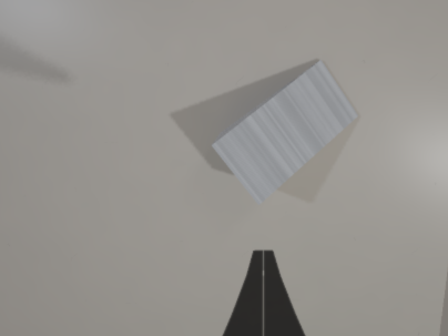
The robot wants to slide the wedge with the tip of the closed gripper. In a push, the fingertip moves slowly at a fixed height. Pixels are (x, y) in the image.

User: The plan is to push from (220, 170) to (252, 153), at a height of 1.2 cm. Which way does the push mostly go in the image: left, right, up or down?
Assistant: right

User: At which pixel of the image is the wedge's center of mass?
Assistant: (274, 138)

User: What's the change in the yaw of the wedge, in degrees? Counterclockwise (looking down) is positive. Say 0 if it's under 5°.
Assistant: 0
